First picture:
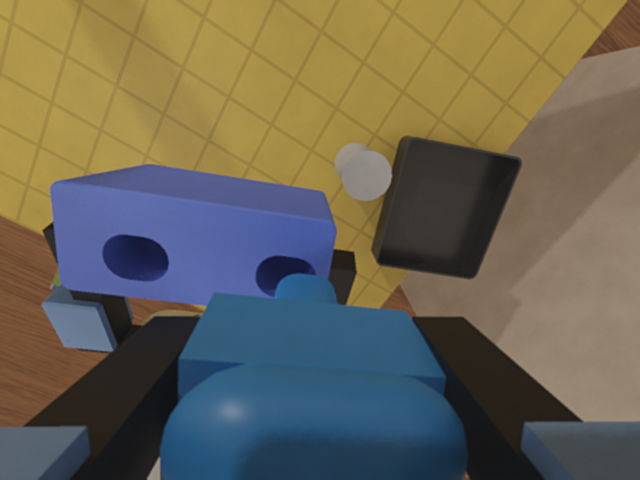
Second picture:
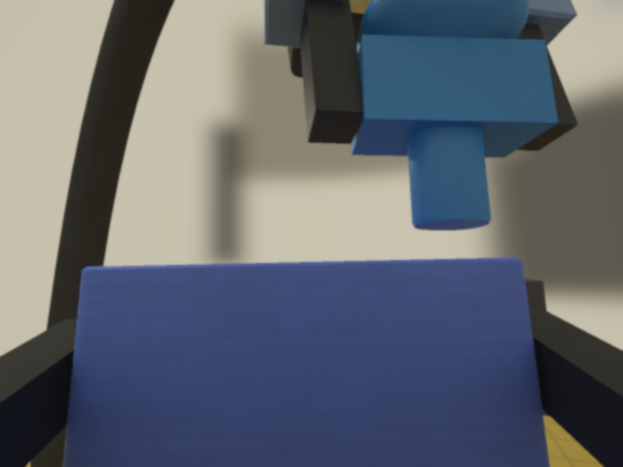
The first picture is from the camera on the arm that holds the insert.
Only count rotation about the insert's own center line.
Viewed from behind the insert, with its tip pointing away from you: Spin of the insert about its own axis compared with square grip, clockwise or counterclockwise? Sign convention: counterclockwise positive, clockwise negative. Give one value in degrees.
-8
